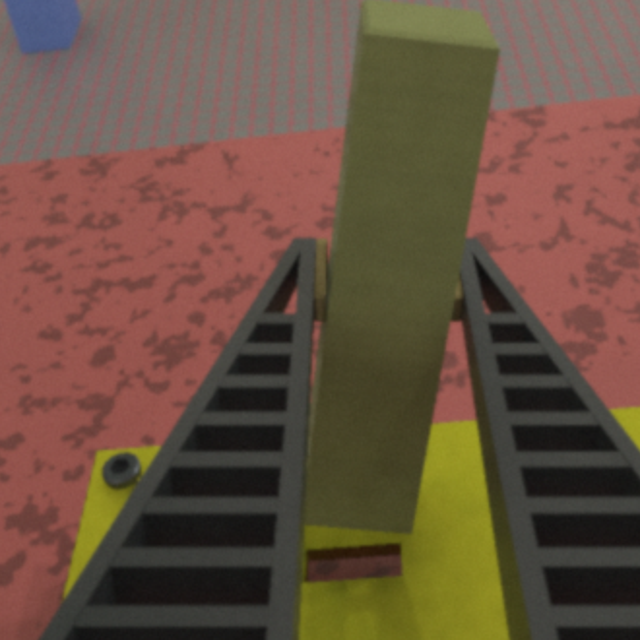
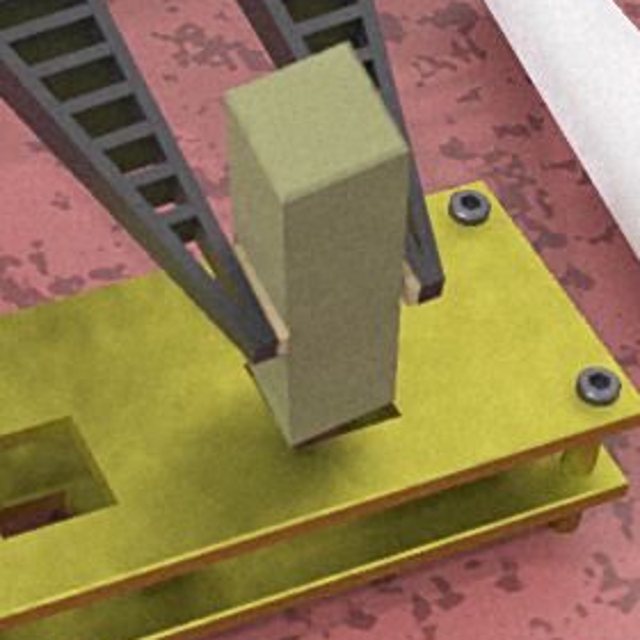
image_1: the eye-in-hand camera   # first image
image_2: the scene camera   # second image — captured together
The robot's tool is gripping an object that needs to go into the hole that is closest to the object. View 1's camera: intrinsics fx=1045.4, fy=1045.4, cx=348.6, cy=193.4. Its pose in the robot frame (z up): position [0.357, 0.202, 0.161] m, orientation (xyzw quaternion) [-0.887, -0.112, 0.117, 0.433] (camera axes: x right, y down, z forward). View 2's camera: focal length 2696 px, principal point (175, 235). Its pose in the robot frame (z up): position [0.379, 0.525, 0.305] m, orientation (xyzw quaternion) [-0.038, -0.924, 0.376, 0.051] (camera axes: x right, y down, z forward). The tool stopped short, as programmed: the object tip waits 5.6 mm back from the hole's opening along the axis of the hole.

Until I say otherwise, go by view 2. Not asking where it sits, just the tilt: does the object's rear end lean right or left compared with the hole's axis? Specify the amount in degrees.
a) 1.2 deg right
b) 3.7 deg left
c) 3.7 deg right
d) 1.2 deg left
b
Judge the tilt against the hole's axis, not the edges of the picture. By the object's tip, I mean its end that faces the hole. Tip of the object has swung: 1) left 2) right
2
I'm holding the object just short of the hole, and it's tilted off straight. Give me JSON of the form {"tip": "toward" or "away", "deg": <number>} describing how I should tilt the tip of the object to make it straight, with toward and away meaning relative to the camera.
{"tip": "toward", "deg": 18.6}
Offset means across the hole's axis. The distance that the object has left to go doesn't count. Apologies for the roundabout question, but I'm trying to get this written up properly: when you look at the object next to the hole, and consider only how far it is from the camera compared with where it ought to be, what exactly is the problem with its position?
It's too close to the camera
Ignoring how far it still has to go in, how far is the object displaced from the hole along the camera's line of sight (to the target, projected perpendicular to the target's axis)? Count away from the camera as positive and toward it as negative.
-2.8 mm
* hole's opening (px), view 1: (344, 530)
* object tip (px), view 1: (355, 495)
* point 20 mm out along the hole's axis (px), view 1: (328, 442)
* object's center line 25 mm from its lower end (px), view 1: (377, 350)
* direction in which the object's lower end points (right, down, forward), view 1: [-0.12, 0.91, 0.39]
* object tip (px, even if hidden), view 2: (317, 377)
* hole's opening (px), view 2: (321, 390)
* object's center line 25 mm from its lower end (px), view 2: (317, 297)
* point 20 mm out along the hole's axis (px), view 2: (337, 290)
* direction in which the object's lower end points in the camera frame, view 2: [0.05, 0.45, 0.89]
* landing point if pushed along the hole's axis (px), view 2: (313, 404)
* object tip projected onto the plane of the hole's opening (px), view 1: (359, 518)
